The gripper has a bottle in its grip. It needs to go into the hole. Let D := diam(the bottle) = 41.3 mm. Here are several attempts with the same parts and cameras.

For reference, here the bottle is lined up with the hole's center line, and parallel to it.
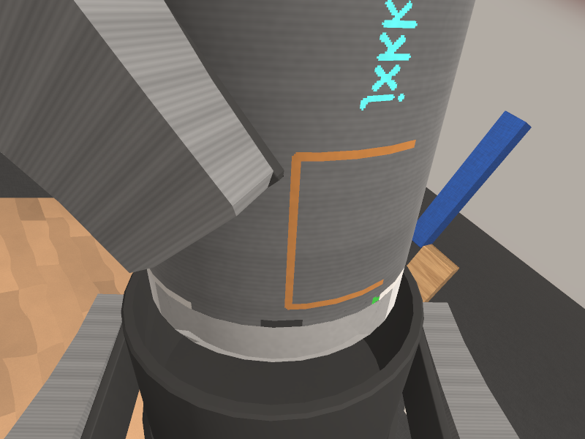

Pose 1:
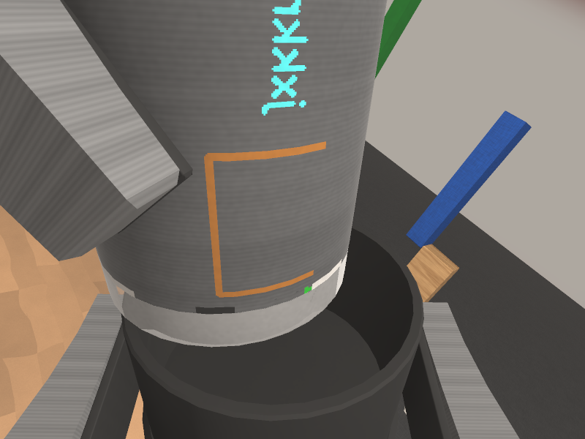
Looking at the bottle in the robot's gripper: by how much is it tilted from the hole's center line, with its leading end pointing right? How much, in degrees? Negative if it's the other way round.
0
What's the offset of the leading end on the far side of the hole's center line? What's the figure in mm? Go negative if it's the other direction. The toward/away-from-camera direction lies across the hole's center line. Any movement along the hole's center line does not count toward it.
+4.2

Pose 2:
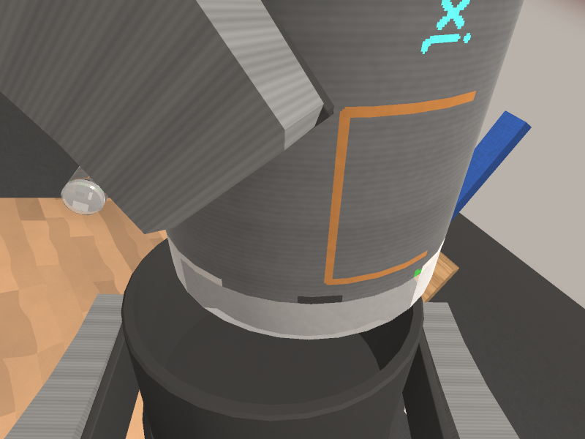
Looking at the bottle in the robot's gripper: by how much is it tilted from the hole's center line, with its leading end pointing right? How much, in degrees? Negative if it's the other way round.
+2
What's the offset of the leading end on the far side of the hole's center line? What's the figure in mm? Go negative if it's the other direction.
0.0

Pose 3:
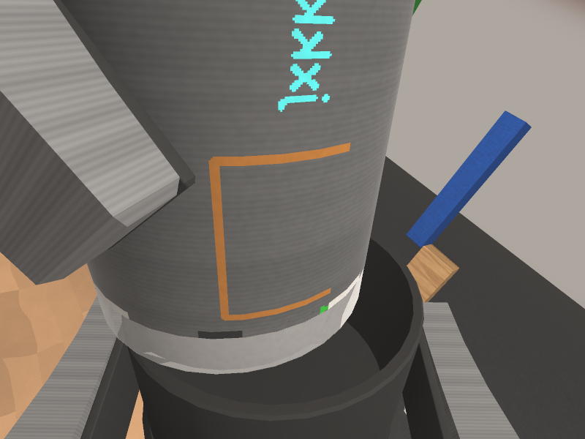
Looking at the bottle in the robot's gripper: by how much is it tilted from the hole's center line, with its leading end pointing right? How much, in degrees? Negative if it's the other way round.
0
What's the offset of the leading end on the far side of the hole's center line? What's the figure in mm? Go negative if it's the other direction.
-1.4

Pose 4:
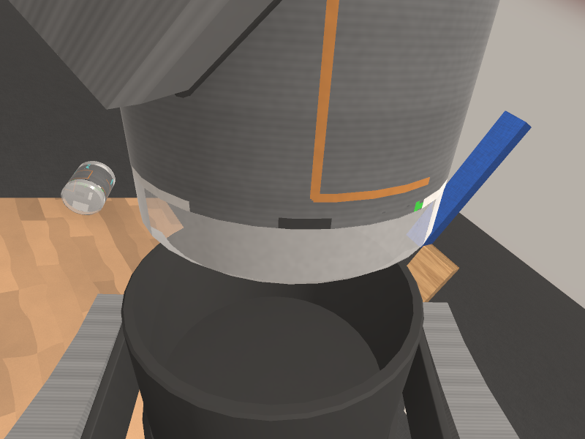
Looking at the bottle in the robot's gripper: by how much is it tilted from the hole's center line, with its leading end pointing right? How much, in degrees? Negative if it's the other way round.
0
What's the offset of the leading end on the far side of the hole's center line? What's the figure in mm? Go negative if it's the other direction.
-1.8
